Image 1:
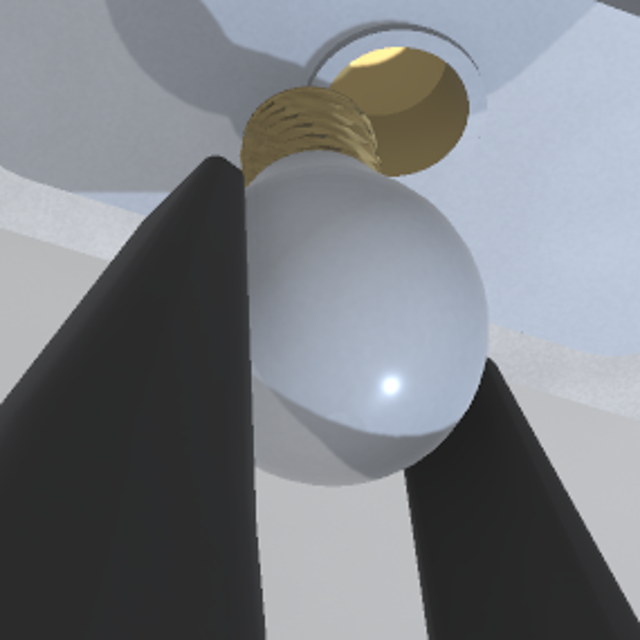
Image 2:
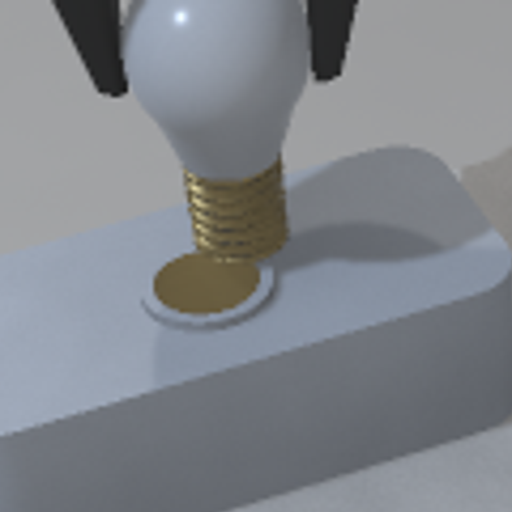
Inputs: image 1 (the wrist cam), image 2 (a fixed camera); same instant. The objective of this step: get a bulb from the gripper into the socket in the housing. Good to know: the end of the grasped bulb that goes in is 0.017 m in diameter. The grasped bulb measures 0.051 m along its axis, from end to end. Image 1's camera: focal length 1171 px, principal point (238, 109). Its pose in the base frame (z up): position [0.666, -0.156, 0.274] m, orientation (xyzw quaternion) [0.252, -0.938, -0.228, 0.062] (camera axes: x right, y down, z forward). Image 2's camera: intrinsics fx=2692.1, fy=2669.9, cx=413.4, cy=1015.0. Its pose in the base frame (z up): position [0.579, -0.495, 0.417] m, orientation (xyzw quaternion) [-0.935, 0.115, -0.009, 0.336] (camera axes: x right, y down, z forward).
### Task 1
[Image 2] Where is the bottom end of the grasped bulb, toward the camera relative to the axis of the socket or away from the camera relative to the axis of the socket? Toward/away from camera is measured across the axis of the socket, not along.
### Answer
Away

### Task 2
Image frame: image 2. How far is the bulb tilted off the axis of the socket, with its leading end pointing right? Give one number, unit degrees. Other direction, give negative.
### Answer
0
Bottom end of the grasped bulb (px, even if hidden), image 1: (307, 142)
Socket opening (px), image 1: (395, 113)
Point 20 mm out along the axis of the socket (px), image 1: (417, 197)
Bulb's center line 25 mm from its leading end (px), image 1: (320, 256)
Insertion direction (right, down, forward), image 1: [0.00, -0.46, 0.89]
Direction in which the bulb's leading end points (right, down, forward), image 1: [0.00, -0.46, 0.89]
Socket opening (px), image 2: (206, 281)
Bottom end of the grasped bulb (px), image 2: (241, 237)
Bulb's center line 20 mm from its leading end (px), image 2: (228, 135)
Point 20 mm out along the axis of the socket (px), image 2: (191, 179)
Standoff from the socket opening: 0.0016 m
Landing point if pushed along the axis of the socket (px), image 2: (243, 245)
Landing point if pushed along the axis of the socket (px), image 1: (306, 136)

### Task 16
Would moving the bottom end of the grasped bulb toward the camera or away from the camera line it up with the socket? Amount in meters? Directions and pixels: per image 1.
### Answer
0.0009 m toward

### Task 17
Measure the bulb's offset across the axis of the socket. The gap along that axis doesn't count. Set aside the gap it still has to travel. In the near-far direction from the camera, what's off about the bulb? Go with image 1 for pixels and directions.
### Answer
It's too far from the camera.
